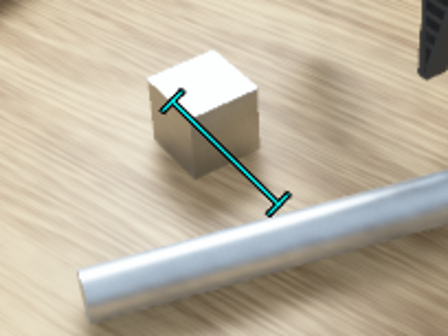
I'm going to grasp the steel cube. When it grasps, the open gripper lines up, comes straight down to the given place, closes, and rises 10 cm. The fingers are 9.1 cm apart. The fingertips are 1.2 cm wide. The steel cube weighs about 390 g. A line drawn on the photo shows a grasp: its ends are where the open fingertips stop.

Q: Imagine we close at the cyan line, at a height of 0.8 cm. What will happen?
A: It's held firmly, and lifts cleanly.
